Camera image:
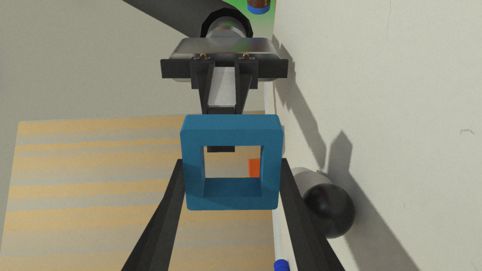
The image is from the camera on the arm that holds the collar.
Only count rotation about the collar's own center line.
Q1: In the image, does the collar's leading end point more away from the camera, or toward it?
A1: away
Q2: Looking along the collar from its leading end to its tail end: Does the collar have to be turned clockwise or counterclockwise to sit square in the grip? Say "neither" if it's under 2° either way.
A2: neither
